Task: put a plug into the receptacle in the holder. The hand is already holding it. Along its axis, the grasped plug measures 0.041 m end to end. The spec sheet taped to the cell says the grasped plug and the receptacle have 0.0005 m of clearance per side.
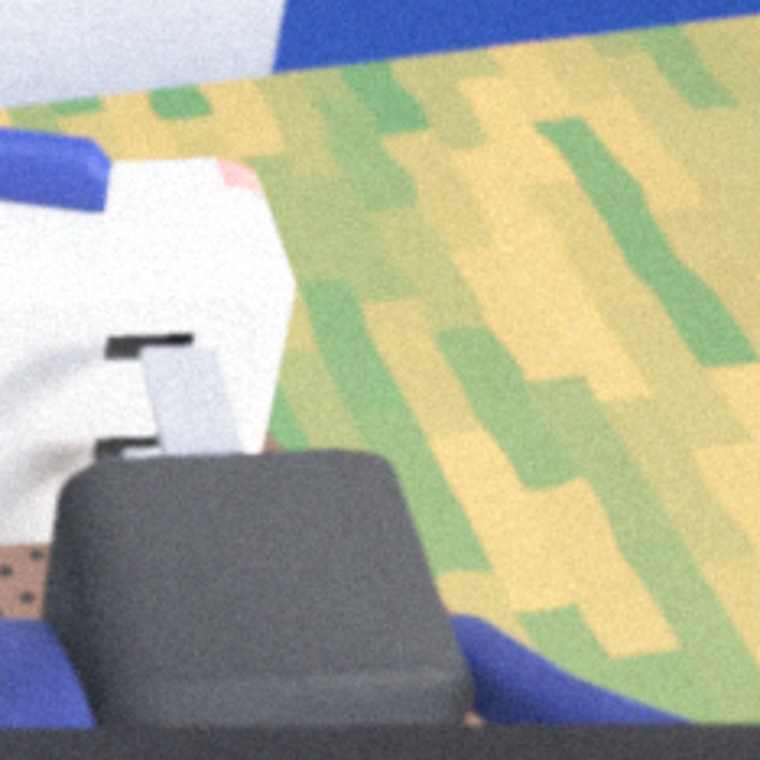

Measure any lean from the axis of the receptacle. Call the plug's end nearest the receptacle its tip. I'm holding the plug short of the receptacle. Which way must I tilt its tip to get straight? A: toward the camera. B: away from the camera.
B

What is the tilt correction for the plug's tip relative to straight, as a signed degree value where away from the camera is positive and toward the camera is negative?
+3°

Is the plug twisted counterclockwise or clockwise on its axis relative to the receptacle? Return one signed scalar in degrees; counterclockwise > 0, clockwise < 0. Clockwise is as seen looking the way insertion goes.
-1

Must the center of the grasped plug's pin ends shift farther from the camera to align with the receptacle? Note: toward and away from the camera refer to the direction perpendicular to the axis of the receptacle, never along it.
Yes

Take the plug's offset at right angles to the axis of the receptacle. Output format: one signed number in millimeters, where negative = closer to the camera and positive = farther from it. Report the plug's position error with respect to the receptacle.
-5.4

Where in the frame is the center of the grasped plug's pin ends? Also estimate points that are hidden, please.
(166, 402)

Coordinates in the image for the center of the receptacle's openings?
(142, 398)

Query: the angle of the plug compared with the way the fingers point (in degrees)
39

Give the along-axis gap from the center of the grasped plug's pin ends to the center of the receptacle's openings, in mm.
6.7

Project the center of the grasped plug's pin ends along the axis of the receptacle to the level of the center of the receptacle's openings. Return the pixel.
(154, 352)

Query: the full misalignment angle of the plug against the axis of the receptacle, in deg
3
